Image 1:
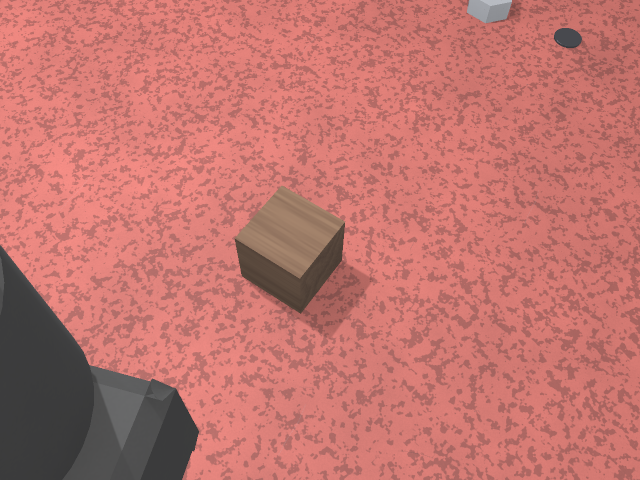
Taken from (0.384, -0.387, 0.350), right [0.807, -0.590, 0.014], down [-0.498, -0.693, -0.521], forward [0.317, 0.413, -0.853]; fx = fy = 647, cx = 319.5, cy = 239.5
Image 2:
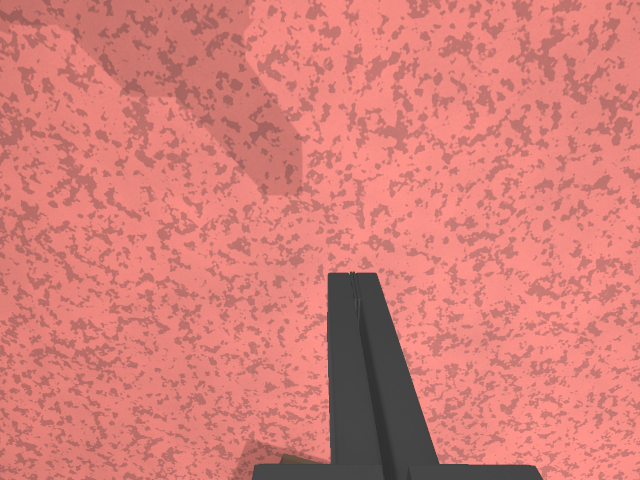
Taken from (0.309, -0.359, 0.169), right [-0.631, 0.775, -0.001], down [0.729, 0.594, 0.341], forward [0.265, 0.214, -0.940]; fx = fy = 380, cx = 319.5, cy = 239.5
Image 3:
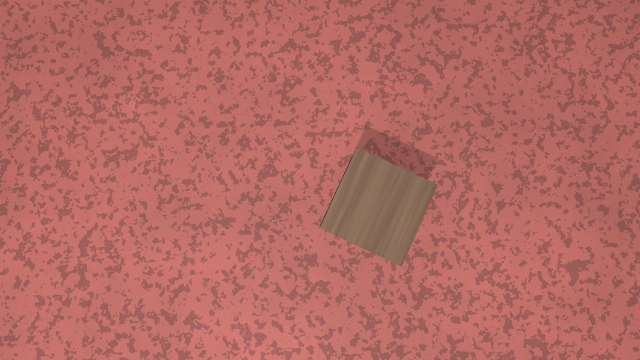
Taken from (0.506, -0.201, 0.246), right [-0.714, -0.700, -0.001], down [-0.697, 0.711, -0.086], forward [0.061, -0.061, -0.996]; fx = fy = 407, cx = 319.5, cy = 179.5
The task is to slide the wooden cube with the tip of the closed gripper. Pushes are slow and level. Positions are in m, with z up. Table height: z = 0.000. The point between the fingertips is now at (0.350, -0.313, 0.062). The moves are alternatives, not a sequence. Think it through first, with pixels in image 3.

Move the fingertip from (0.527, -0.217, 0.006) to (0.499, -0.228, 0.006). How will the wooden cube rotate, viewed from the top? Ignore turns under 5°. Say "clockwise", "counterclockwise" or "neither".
Center of mass: (373, 207)
Path: (314, 170) to (361, 189)
Looking along the push, its line passes 0.008 m left of the center of mass.
Pushing on the left turns it clockwise.
Answer: clockwise

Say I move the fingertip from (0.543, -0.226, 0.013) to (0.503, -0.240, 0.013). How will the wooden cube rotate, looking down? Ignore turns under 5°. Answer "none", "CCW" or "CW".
Center of mass: (373, 207)
Path: (303, 138) to (370, 169)
Looking along the push, its line passes 0.020 m left of the center of mass.
Pushing on the left turns it clockwise.
Answer: CW

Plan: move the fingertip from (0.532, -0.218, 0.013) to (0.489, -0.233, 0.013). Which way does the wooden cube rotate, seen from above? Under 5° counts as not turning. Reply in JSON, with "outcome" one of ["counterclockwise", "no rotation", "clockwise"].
Center of mass: (373, 207)
Path: (308, 161) to (380, 194)
Looking along the push, its line passes 0.009 m left of the center of mass.
Pushing on the left turns it clockwise.
Answer: {"outcome": "clockwise"}

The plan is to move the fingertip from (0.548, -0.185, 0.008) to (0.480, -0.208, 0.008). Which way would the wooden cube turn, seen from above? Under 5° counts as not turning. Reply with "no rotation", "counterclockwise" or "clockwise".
Center of mass: (373, 207)
Path: (249, 184) to (360, 236)
Looking along the push, its line passes 0.017 m right of the center of mass.
Pushing on the right turns it counterclockwise.
Answer: counterclockwise

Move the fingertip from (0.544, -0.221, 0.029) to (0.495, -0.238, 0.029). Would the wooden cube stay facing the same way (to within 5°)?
Center of mass: (373, 207)
Path: (295, 137) to (383, 178)
Looking along the push, its line passes 0.016 m left of the center of mass.
Pushing on the left turns it clockwise.
Answer: No
